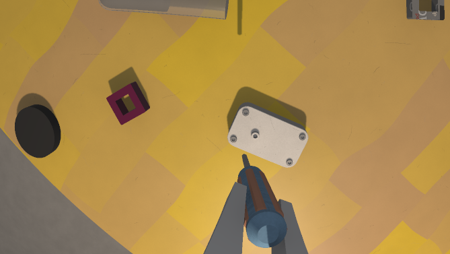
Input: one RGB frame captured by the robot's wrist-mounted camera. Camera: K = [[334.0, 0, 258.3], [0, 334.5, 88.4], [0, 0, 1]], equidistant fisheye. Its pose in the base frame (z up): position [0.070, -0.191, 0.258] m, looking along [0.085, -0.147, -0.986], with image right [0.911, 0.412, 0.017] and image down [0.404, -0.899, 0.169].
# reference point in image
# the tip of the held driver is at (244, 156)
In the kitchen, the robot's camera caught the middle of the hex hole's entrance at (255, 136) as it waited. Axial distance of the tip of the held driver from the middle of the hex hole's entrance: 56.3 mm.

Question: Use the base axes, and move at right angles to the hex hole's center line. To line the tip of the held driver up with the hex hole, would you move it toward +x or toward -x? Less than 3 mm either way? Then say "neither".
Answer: +x

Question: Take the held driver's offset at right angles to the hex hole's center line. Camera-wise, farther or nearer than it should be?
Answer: Nearer

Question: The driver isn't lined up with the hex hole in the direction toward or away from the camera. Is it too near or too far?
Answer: Too near

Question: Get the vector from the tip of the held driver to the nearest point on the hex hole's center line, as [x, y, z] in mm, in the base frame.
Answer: [8.6, -2.4, 0.0]

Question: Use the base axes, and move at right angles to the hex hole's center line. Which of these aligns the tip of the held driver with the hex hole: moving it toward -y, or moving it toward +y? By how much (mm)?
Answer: -y, 2 mm

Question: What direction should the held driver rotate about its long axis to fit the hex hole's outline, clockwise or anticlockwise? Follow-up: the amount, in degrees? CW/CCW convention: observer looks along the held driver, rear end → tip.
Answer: Can't tell exactly from this view: somewhere between 36° clockwise and 22° anticlockwise. A closer look or another angle would help.

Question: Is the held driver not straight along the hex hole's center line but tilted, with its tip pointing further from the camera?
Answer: yes

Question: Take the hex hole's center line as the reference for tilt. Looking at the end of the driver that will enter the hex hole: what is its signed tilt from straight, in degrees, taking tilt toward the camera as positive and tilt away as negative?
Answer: -10°

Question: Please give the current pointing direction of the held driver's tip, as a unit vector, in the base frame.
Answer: [-0.01, -0.18, -0.98]

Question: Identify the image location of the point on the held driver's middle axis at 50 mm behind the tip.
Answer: (251, 179)

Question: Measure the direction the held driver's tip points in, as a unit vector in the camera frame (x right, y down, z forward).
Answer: [-0.10, 0.00, 0.99]

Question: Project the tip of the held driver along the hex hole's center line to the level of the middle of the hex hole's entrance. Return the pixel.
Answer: (246, 129)
